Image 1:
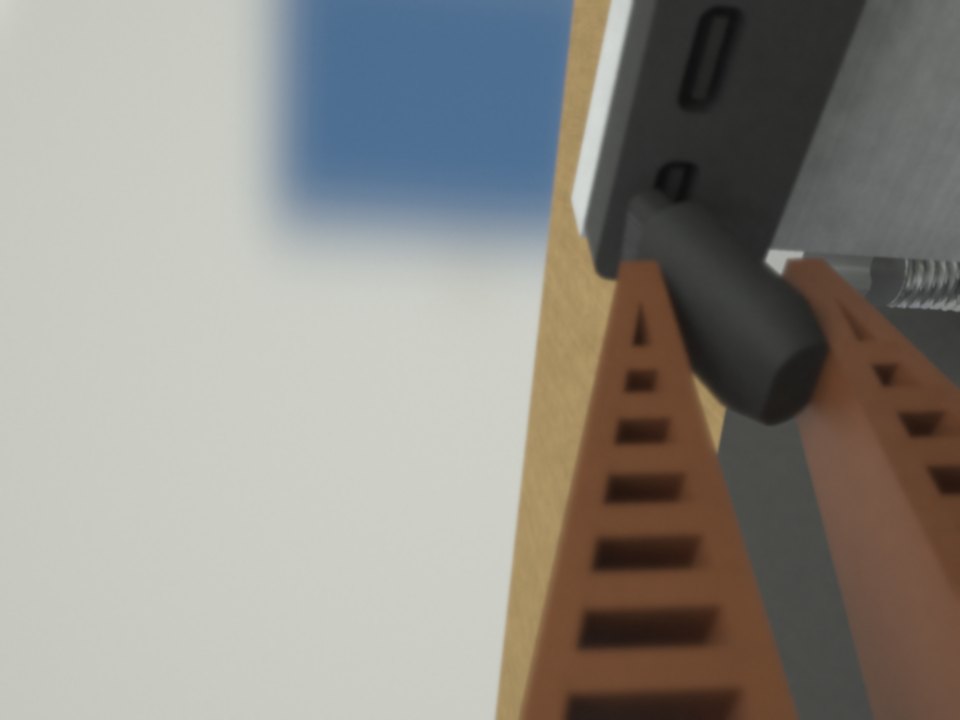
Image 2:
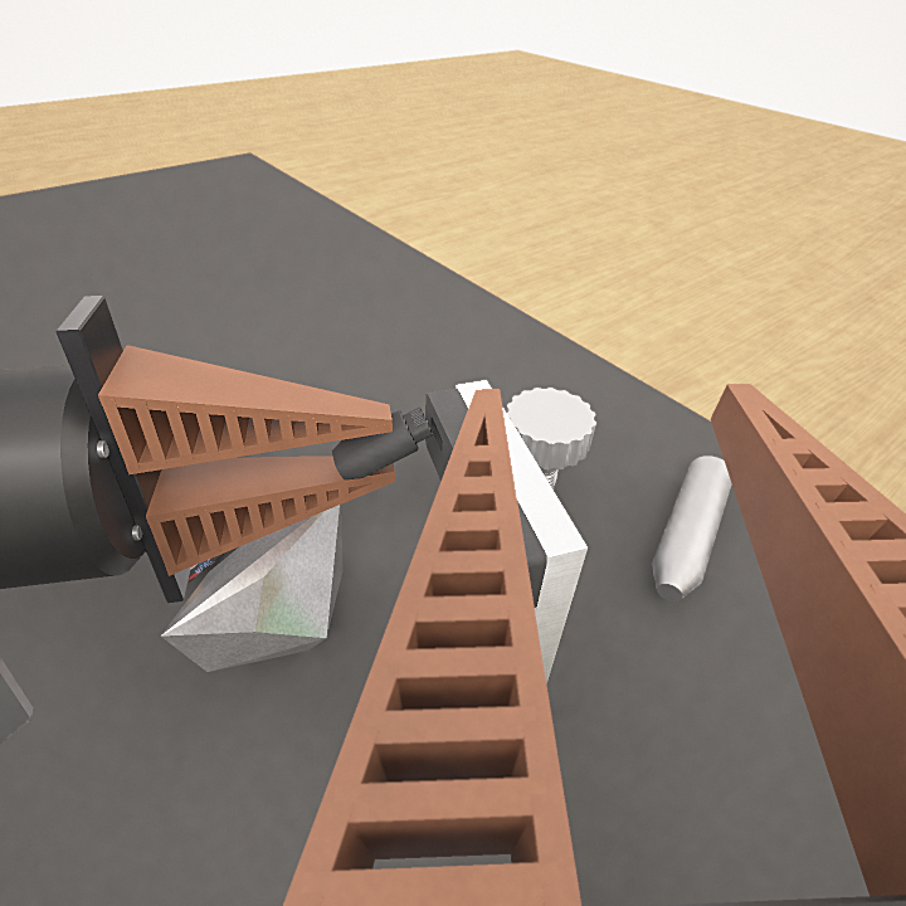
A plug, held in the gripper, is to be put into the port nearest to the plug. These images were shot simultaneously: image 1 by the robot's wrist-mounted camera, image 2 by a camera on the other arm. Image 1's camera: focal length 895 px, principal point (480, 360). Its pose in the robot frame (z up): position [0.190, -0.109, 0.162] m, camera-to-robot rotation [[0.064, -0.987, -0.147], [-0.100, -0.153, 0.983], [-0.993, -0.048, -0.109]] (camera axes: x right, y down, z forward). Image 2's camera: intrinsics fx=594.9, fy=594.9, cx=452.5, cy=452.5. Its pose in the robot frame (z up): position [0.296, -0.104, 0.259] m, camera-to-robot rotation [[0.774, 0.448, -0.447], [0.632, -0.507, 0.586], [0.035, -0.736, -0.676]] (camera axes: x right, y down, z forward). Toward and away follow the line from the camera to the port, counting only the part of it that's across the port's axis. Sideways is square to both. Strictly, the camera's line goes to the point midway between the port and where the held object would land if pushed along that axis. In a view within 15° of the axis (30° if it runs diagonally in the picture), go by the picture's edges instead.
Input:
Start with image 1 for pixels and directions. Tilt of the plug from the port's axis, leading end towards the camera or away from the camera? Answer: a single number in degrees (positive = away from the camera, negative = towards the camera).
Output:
-10.5
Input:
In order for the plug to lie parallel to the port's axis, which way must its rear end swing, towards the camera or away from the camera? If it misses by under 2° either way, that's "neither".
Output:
towards
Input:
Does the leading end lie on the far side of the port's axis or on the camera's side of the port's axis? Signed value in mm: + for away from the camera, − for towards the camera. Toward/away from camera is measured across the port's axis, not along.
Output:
0.3
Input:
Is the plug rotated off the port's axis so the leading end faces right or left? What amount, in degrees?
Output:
19.2° left
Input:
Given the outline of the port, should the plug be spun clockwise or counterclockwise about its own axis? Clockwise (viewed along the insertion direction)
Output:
clockwise
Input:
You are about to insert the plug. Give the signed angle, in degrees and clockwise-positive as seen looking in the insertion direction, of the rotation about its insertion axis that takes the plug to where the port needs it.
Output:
+6.2°
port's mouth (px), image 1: (669, 205)
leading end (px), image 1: (639, 230)
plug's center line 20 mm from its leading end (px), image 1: (722, 313)
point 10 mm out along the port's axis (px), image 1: (685, 244)
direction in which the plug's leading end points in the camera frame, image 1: [-0.42, -0.63, 0.66]
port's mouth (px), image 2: (436, 433)
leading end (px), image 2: (426, 420)
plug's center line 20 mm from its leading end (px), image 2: (375, 446)
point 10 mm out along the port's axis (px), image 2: (408, 438)
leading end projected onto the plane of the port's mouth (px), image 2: (434, 419)
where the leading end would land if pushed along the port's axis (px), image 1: (636, 219)
